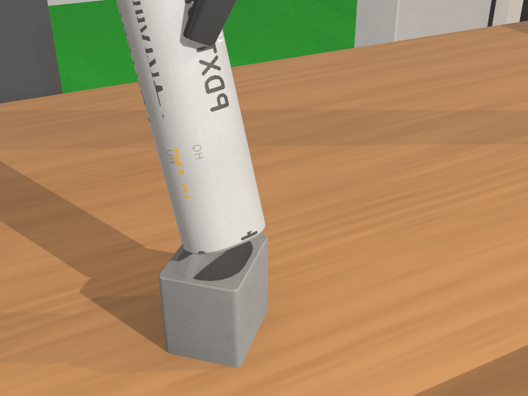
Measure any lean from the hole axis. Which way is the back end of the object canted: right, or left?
It's canted left.
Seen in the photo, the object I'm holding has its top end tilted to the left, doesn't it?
Yes
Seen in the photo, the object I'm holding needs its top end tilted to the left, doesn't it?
No
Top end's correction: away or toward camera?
toward
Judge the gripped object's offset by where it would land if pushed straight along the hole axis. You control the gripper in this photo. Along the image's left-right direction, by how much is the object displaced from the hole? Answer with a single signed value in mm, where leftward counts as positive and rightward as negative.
-3 mm
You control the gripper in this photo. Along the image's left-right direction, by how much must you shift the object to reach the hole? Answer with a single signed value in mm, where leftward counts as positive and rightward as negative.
+3 mm
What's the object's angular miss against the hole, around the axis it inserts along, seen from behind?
43 degrees clockwise
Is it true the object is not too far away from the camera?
Yes
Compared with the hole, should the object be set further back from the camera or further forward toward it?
Further back
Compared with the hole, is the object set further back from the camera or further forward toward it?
Further forward
